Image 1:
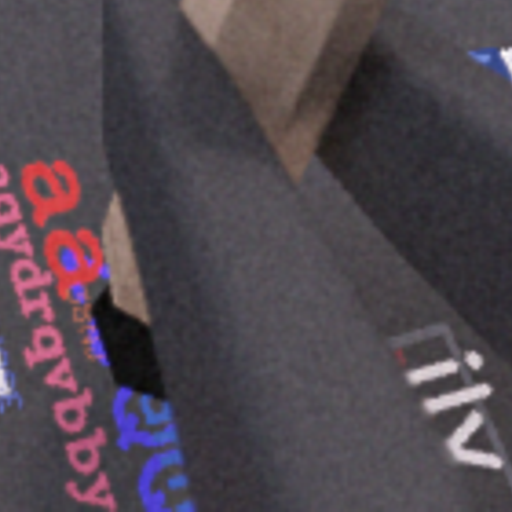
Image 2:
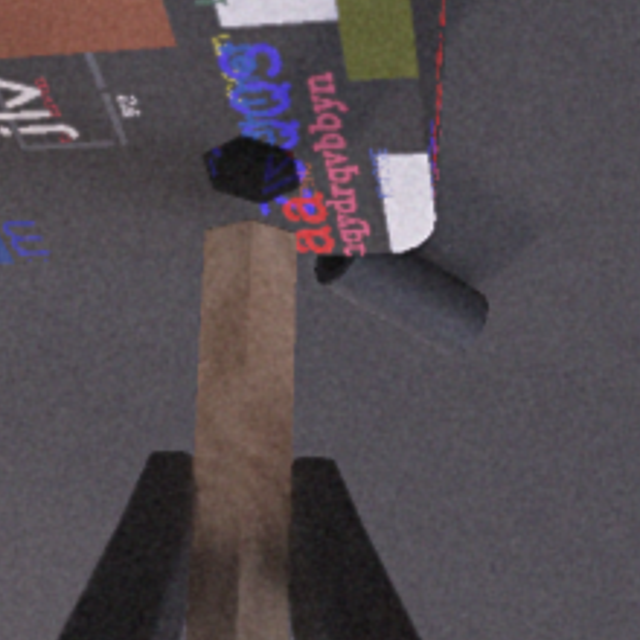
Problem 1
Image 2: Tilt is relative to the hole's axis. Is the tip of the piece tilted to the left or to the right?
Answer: The tip is tilted to the left.
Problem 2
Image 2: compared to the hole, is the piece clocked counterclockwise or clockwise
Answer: clockwise
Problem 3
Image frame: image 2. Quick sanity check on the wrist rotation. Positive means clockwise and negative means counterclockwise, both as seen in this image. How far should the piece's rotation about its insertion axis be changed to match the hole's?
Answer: -14°
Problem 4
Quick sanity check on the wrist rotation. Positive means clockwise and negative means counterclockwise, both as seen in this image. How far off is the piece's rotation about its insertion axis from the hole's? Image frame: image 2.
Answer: 14°
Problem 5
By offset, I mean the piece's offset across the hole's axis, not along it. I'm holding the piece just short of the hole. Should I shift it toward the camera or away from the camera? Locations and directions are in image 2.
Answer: I should shift it toward the camera.
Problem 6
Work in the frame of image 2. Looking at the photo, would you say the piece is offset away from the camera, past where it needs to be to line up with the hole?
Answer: Yes
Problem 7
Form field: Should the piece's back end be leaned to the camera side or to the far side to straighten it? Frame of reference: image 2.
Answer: The back end should be leaned 11° to the camera side.
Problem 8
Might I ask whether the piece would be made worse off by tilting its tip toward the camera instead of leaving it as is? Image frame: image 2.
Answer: Yes
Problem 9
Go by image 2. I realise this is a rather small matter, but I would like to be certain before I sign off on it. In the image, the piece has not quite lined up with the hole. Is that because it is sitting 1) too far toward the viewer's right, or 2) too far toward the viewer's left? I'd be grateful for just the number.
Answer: 1
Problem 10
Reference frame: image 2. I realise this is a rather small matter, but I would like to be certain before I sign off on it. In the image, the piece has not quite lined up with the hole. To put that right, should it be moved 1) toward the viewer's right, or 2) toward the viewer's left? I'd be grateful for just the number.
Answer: 2
